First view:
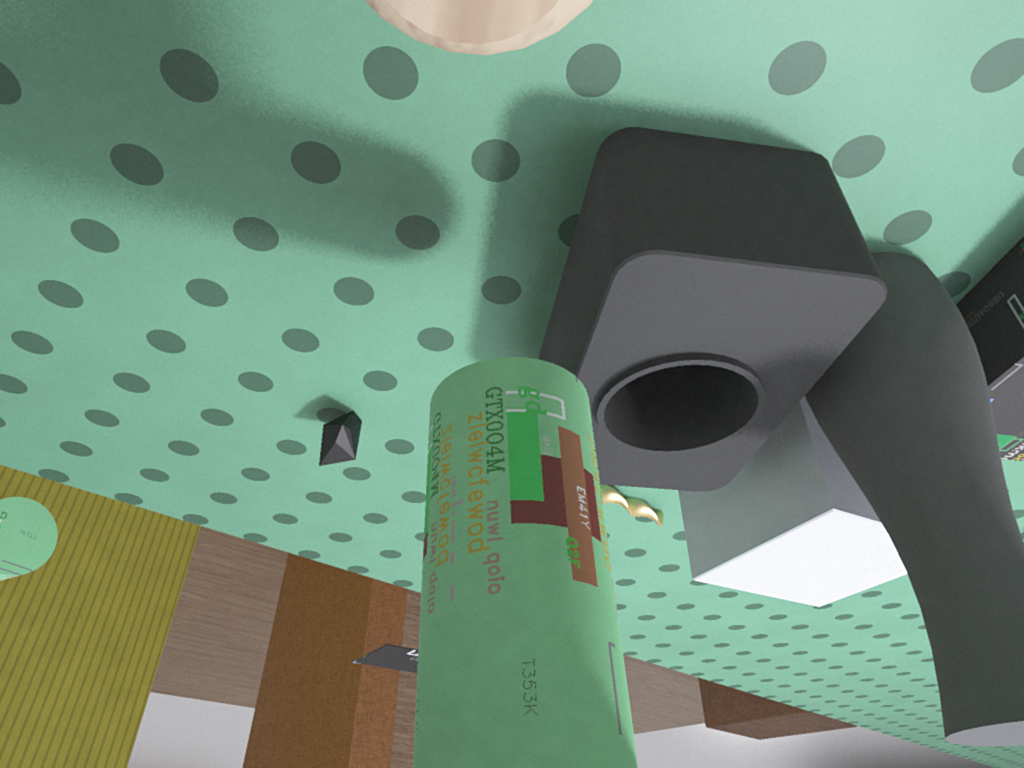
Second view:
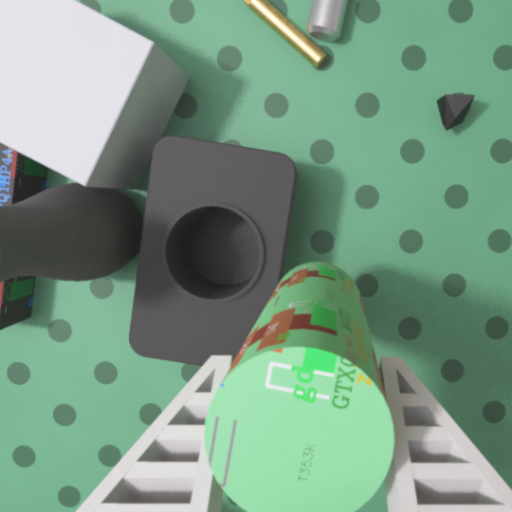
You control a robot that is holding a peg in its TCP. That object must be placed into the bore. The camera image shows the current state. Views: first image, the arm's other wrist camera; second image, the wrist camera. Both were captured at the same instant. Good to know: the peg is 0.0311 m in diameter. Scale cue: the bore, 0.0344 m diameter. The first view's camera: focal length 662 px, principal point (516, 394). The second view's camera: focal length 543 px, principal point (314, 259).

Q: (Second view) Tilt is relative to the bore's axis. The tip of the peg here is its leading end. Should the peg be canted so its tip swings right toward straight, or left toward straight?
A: Left
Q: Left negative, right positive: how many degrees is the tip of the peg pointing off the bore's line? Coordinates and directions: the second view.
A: 2.4°
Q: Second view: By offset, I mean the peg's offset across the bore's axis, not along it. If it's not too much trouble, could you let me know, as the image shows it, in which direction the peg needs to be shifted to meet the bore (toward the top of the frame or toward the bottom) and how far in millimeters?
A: Toward the top of the frame, 17.4 mm
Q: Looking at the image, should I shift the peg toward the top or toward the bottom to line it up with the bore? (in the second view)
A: Shift it toward the top of the image.
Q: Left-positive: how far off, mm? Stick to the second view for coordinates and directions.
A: -38.2 mm
